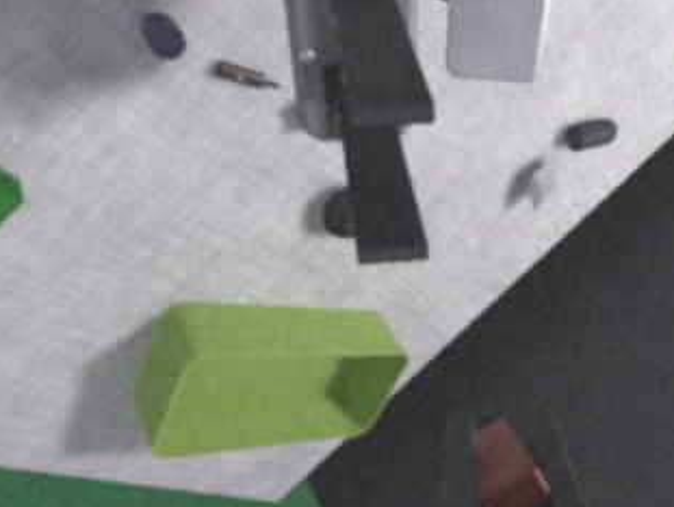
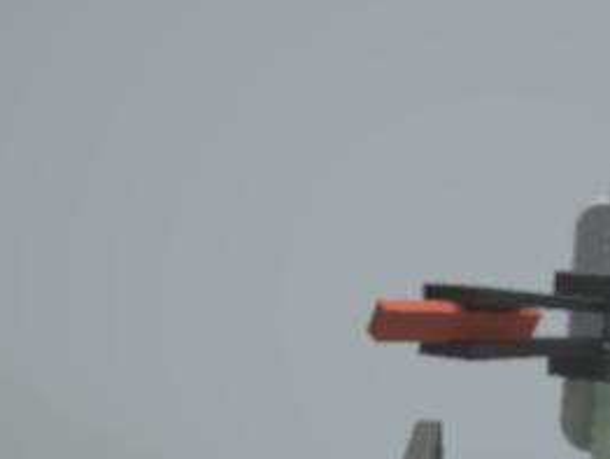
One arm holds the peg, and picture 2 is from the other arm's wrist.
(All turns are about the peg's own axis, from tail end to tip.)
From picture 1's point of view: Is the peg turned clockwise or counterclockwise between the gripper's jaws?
counterclockwise

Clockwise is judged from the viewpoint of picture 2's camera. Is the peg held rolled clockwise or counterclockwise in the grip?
clockwise
